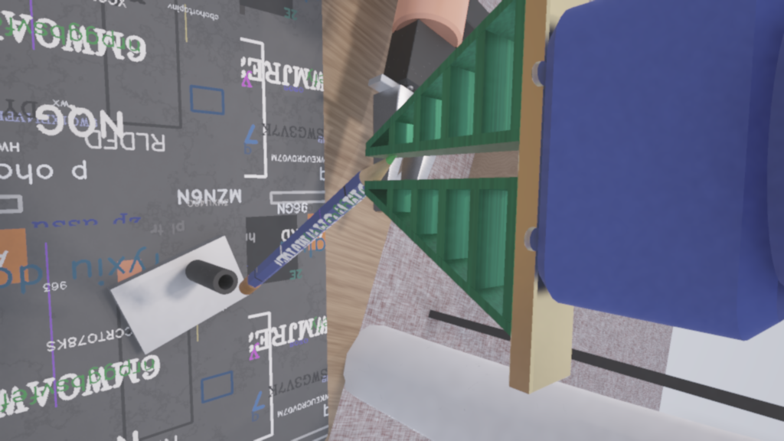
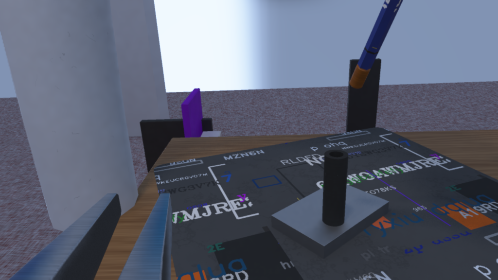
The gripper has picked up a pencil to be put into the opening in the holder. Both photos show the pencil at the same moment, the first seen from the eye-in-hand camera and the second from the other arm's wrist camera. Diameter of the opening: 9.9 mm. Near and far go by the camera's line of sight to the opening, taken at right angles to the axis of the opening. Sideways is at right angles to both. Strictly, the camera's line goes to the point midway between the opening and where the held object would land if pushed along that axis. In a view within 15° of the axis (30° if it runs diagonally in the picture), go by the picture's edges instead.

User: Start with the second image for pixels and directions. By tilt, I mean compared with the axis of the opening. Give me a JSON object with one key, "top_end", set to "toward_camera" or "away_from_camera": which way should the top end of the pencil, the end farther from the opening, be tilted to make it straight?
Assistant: {"top_end": "away_from_camera"}
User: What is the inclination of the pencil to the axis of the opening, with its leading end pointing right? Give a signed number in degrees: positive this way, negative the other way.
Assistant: -17
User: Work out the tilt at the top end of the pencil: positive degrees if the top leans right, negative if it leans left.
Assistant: +17°
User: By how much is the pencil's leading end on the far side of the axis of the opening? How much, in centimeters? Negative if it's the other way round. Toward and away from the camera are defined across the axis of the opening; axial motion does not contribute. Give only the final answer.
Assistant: -0.01
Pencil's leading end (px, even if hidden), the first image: (245, 288)
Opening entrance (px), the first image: (225, 282)
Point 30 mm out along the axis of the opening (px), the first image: (245, 289)
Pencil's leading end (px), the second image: (355, 85)
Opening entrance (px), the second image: (336, 154)
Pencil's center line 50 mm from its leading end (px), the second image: (389, 11)
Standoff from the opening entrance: 4.85 cm
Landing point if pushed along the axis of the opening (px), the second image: (350, 155)
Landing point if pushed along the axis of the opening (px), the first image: (212, 275)
